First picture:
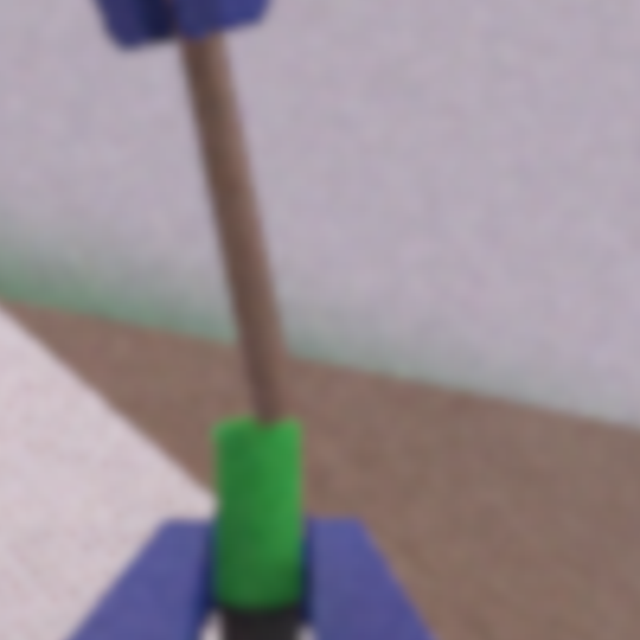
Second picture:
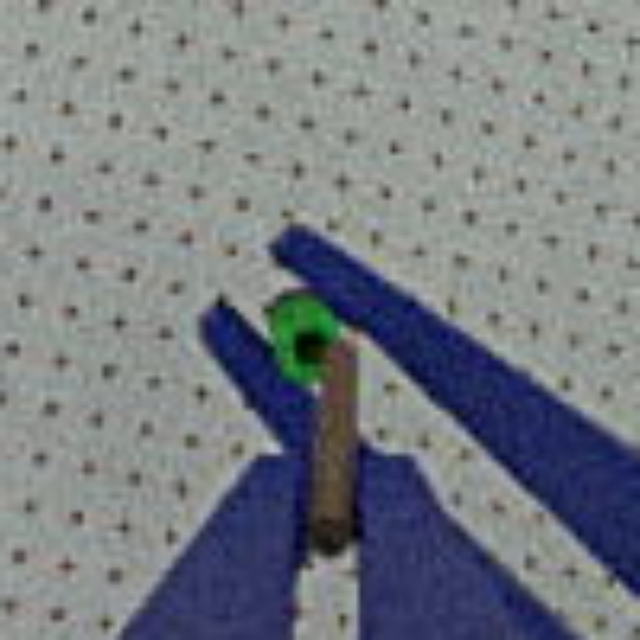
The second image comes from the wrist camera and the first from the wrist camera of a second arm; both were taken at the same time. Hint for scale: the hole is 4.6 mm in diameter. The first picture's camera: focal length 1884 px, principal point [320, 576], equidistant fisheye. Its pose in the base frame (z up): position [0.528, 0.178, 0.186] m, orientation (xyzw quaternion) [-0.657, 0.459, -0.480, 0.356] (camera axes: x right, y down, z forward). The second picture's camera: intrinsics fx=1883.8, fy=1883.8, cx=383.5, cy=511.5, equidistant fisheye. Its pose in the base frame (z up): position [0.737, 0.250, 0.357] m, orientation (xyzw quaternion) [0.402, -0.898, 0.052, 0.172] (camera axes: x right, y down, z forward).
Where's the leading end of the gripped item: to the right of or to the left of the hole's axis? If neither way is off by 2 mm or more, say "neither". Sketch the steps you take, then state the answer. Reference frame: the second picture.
Tip at [341, 355], hole at [312, 349]
Gap along the axis ≈ 1.0 mm
Pushed straight in, it lands at [340, 353]
Its miss has a component of 28.2 px to the right
Scale that way ≈ 8.52 px/mm
Offset = 28.2 / 8.52 = 3.3 mm
So: Right
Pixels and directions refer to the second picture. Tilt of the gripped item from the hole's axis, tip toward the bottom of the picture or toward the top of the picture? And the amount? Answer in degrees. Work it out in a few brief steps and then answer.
Tip at [341, 355]
50 mm back along its center line: [330, 526]
If it were straight, that would be at [391, 449]
The difference has a component of 77.8 px toward the bottom of the picture
At about 10.62 px/mm, that's 77.8 / 10.62 = 7.3 mm
Its back end leans asin(7.3 / 50) = 8° that way, so its tip points toward the top of the picture
So: Up, 8 degrees
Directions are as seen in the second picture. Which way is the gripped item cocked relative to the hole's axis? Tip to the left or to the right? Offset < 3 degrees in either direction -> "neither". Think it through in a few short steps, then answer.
Tip at [341, 355]
50 mm back along its center line: [330, 526]
If it were straight, that would be at [391, 449]
The difference has a component of 61.2 px to the left
At about 10.9 px/mm, that's 61.2 / 10.9 = 5.6 mm
Its back end leans asin(5.6 / 50) = 6° that way, so its tip points to the right
So: Right
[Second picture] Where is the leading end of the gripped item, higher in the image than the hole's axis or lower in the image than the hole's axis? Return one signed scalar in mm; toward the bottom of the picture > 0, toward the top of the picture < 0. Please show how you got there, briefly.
Tip at [341, 355], hole at [312, 349]
Gap along the axis ≈ 1.0 mm
Pushed straight in, it lands at [340, 353]
Its miss has a component of 4.6 px toward the bottom of the picture
Scale that way ≈ 8.41 px/mm
Offset = 4.6 / 8.41 = 0.5 mm
So: +0.5
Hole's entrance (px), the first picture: [256, 424]
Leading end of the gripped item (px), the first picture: [277, 418]
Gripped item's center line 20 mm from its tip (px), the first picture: [233, 204]
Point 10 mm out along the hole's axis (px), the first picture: [255, 317]
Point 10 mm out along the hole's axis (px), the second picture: [319, 365]
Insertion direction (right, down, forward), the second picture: [-0.11, -0.25, 0.96]
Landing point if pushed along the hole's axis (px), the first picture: [277, 429]
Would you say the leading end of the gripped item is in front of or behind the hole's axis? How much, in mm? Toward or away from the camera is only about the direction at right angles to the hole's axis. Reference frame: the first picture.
In front, 2.8 mm
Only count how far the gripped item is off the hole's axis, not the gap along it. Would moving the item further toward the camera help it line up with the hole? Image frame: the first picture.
No
